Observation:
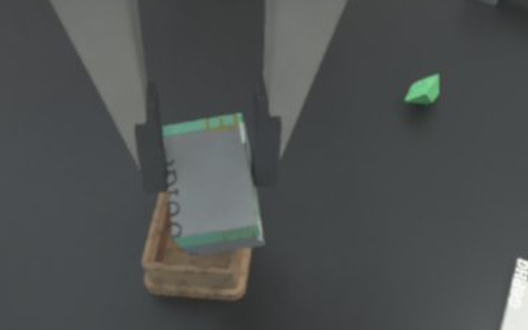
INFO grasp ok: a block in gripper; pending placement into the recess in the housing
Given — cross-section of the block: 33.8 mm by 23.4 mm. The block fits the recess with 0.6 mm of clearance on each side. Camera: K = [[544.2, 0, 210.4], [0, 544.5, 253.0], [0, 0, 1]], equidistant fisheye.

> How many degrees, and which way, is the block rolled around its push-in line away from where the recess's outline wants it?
12° counterclockwise.

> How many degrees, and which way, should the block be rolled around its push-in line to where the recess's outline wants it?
12° clockwise.

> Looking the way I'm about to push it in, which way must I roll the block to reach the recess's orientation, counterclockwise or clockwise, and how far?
Clockwise, 12°.

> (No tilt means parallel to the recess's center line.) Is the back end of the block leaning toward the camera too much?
Yes

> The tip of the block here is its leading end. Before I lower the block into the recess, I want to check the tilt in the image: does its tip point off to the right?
Yes

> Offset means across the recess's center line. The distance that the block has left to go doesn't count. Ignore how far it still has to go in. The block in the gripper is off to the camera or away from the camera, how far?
To the camera, 5.1 mm.

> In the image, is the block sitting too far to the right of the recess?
Yes

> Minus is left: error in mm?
9.2 mm
